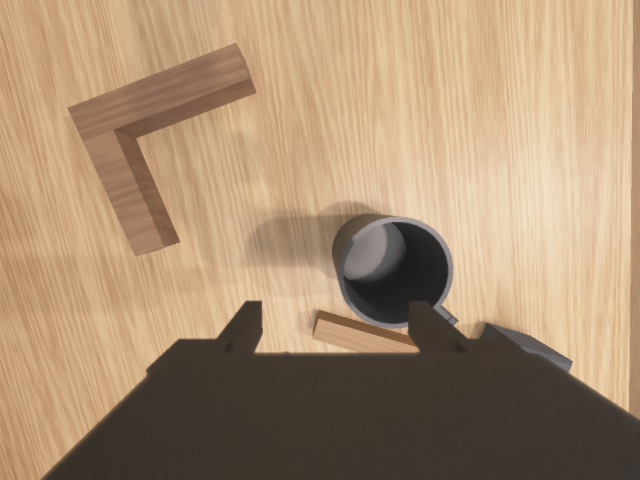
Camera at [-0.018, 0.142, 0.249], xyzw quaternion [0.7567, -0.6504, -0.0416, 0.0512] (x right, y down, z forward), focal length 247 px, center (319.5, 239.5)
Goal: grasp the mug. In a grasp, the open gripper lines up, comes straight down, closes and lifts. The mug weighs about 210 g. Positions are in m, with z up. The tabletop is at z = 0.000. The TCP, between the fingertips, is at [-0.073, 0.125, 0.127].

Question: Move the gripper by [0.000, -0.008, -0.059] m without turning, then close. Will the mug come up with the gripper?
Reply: Yes.

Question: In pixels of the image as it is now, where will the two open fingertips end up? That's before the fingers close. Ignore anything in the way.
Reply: [291, 283] and [390, 283]

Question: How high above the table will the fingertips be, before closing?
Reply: 0.067 m
